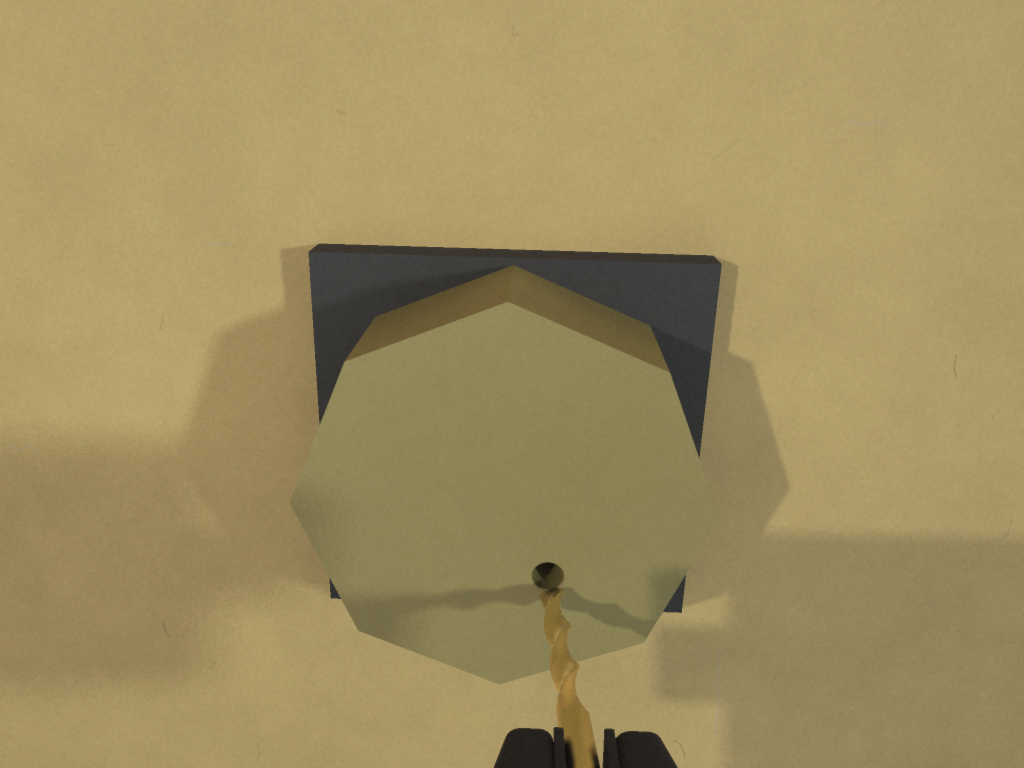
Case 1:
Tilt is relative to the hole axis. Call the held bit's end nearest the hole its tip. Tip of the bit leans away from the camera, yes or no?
Yes

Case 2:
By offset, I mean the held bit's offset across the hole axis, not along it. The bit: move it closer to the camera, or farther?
Closer

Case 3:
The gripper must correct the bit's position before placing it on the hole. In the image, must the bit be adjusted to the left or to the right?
To the left

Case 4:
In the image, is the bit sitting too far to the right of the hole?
Yes

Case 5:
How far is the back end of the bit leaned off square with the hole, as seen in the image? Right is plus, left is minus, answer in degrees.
4°

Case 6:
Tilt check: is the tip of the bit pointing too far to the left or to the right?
left
